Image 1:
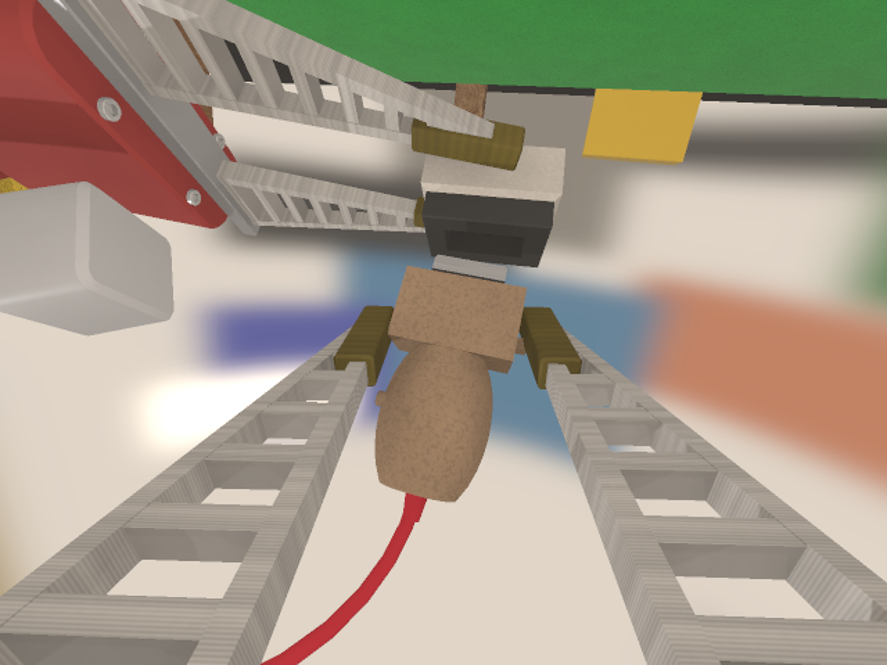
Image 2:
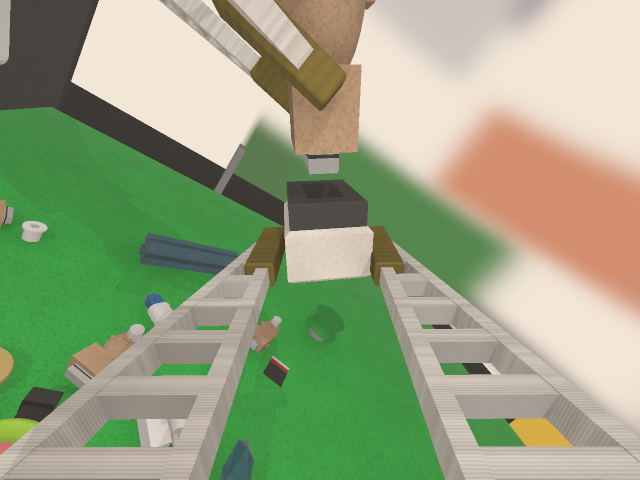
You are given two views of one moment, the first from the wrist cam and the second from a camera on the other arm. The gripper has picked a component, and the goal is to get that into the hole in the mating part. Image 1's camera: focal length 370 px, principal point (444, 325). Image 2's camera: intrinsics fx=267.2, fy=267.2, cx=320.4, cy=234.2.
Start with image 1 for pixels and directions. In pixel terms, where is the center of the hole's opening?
(484, 244)
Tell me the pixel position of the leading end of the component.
(471, 267)
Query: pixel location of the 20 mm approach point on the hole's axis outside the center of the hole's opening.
(474, 312)
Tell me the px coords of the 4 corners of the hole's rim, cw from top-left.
(444, 229), (526, 237), (521, 257), (447, 250)
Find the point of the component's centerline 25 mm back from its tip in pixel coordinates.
(450, 356)
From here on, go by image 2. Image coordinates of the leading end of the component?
(319, 166)
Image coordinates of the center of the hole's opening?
(320, 189)
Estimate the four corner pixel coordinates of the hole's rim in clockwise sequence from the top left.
(301, 183), (331, 182), (344, 196), (307, 198)
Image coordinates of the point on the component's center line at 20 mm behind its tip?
(318, 91)
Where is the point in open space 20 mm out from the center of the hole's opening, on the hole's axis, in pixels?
(319, 122)
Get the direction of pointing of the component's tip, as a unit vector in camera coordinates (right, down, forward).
[0.01, 0.89, 0.45]
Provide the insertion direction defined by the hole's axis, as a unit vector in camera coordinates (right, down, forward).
[0.02, 0.93, 0.38]
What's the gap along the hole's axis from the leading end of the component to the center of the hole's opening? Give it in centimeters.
0.76 cm
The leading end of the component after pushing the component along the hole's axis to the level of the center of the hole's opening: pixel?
(319, 191)
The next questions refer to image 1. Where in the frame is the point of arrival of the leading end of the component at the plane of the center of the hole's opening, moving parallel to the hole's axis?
(475, 242)
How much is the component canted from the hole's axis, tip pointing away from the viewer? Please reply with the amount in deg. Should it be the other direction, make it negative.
0
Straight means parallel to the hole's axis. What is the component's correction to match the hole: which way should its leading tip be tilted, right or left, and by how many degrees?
Left, 5 degrees
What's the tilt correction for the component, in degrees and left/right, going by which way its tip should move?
5° left
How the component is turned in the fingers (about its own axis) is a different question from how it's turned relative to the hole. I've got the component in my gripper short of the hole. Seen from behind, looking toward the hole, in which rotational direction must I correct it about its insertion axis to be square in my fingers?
Clockwise
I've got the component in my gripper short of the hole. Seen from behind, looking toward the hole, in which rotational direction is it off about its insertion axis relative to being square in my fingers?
Counter-clockwise
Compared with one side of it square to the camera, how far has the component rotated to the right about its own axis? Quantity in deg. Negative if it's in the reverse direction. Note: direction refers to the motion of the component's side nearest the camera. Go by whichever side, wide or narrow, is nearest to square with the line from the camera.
-6
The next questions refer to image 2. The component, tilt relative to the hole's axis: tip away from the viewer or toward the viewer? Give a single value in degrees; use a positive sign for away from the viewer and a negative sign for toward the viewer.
5
